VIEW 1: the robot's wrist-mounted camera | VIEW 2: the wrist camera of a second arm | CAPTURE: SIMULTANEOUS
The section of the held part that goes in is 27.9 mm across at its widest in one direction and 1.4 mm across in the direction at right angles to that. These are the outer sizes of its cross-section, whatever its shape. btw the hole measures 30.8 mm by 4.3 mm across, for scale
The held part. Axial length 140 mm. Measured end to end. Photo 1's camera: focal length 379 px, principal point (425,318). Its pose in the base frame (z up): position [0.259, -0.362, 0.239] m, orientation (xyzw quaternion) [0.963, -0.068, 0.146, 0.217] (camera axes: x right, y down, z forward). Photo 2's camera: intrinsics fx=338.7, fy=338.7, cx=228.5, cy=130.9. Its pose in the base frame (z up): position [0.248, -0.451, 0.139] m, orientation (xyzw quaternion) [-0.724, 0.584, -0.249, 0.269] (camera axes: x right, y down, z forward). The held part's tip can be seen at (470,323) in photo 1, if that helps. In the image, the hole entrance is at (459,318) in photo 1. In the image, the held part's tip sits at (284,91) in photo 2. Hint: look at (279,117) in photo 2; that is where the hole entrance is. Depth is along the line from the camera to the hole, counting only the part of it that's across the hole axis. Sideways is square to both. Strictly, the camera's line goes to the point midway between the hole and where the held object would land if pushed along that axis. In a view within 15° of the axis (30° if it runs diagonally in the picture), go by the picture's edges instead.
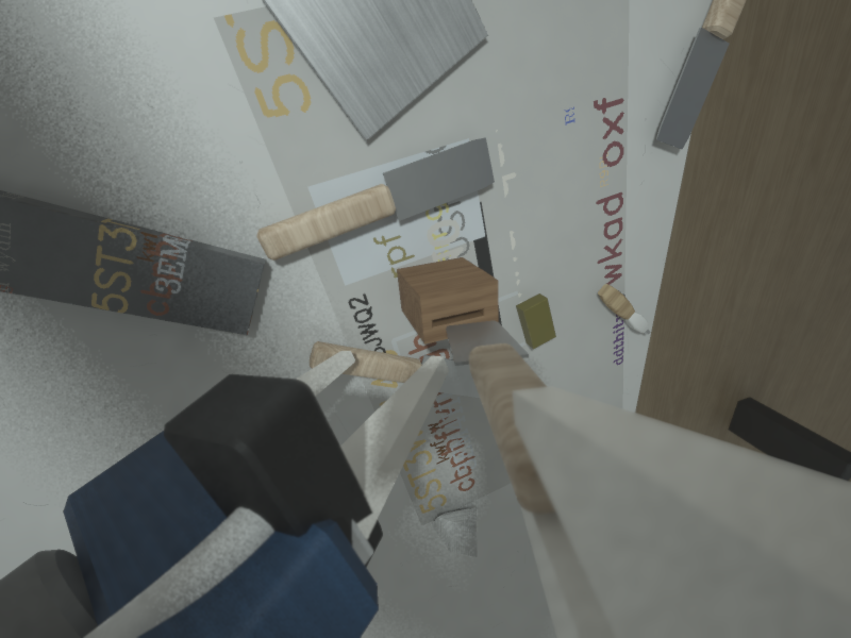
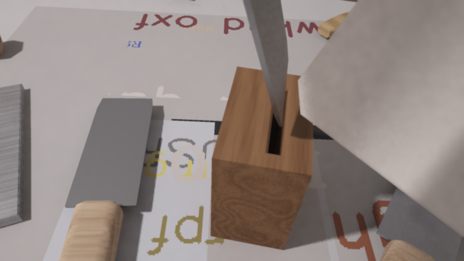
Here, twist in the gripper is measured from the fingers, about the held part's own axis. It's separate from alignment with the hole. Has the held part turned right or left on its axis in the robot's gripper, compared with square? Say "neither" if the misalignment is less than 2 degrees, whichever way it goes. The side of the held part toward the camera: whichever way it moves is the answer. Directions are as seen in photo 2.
neither
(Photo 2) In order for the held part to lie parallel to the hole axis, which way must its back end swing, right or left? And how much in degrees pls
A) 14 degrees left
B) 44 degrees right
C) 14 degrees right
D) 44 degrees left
C
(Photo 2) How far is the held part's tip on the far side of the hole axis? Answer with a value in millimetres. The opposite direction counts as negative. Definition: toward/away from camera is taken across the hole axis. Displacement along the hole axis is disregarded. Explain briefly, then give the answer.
Photo 2: tip at (284,91), hole at (279,117)
Photo 1: tip at (470,323), hole at (459,318)
Let g be the gap along the axis, d the offset away from photo 2's camera, and s the offset to the right in photo 2
s ≈ -0.1 mm
In photo 2 it looks 8.4 mm out along the axis: 0.73 g + 0.69 d = 8.4
In photo 1 it looks 2.5 mm across the axis (right is positive): 0.76 d - 0.65 s = 2.5
Solving: g = 8.5 mm, d = 3.2 mm
So: 3.2
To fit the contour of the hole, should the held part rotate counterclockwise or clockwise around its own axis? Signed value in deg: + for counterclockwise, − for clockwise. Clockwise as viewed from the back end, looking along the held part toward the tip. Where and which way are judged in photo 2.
0
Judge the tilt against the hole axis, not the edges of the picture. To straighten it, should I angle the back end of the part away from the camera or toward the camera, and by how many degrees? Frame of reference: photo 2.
Away from the camera, 17 degrees
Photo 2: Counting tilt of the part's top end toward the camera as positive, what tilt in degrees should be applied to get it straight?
-17°
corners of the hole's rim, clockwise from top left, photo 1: (432,320), (483,309), (483,316), (433,327)
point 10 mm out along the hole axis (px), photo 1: (466,325)
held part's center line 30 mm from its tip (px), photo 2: (269,20)
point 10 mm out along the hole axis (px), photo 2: (284,94)
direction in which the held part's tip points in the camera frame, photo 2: [0.25, 0.48, 0.84]
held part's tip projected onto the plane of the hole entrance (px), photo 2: (280,111)
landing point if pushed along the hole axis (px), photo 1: (464,317)
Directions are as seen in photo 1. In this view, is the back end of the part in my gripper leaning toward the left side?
Yes
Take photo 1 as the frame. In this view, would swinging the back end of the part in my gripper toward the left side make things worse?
Yes
